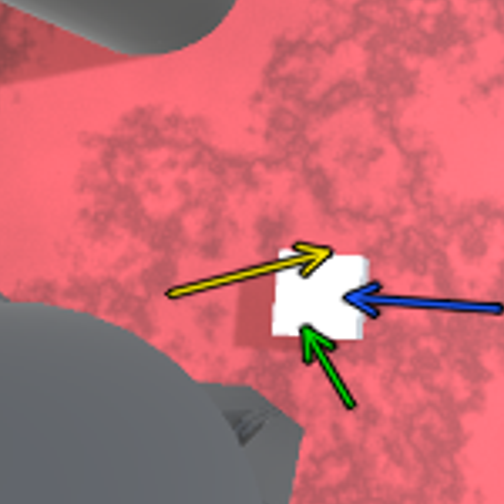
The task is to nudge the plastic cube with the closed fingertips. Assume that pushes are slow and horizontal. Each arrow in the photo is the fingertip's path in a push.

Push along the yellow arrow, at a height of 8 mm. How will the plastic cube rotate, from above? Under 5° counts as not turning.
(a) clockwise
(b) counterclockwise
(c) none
a
